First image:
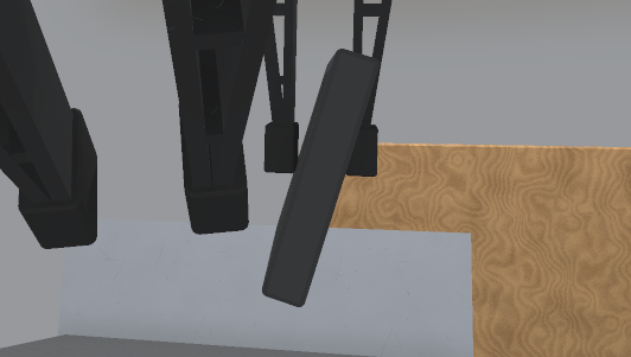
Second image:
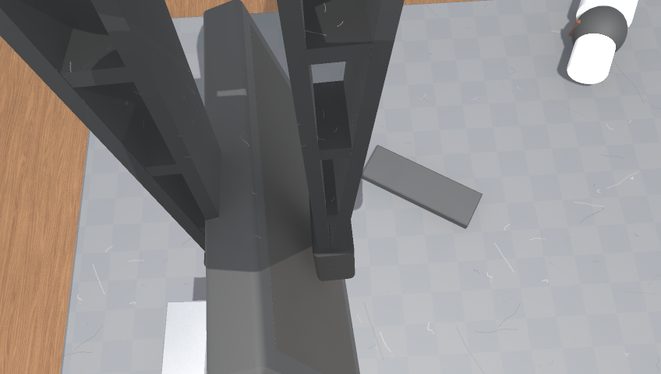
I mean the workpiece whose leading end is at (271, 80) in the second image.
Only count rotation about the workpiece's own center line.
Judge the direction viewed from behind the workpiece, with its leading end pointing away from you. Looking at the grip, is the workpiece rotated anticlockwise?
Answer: yes
